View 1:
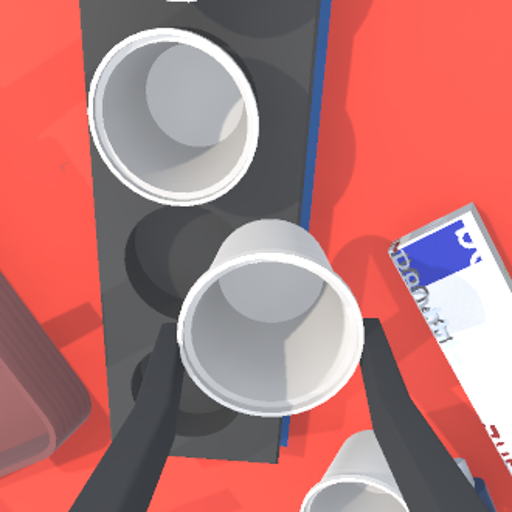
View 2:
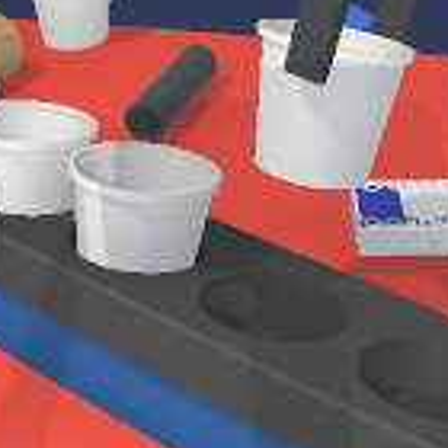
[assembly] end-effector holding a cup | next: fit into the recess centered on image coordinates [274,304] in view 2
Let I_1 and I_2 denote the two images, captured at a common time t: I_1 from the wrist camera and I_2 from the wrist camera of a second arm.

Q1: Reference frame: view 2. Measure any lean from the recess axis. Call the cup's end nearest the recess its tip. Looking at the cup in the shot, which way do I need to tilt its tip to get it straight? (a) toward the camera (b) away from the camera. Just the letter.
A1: b

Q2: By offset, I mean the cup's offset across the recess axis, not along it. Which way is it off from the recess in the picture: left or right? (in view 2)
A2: Right

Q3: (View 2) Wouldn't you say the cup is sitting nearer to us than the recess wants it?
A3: No

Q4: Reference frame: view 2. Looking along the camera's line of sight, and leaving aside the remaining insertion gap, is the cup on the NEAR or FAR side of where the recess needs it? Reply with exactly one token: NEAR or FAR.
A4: FAR

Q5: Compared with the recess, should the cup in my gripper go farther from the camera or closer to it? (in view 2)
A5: It should go closer to the camera.
